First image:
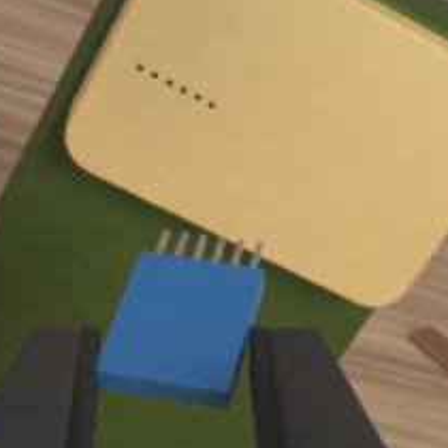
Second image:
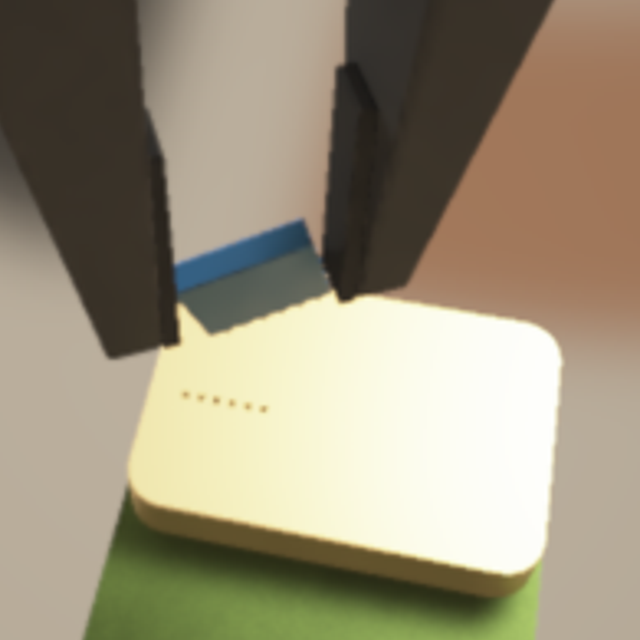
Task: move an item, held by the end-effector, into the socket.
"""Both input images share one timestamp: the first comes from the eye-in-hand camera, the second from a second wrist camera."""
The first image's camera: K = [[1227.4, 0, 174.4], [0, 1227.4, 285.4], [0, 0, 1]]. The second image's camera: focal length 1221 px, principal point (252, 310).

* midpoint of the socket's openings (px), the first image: (175, 87)
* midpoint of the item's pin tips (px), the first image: (213, 237)
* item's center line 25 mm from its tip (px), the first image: (166, 374)
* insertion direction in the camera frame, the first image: [0.00, -0.47, 0.88]
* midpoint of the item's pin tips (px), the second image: (273, 314)
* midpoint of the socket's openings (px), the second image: (224, 402)
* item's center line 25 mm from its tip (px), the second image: (242, 262)
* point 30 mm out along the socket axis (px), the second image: (220, 296)
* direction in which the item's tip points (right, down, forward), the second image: [0.16, 0.23, 0.96]
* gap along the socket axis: 36.0 mm
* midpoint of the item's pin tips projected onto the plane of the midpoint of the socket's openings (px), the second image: (270, 441)
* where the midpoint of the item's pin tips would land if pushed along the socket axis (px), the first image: (207, 139)

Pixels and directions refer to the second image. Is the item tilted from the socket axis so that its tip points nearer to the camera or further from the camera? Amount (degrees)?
further, 20°

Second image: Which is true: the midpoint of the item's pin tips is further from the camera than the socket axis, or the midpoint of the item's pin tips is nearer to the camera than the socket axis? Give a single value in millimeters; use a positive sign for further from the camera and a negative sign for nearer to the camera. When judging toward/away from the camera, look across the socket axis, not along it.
-7.0

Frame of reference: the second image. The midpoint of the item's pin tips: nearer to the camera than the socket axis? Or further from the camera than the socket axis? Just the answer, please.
nearer

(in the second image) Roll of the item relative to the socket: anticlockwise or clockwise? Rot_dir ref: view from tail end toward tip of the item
anticlockwise

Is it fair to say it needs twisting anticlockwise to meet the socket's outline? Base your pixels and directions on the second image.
No

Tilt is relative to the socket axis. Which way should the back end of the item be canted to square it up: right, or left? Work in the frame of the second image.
It should be canted right.

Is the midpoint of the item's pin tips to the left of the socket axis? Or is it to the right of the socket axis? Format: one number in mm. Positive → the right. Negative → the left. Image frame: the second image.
+7.1

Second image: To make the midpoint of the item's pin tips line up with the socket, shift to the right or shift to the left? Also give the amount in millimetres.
left, 7.1 mm

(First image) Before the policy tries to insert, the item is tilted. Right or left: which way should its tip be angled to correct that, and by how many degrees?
Left, 15 degrees

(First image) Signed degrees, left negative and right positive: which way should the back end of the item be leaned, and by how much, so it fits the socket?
+15°
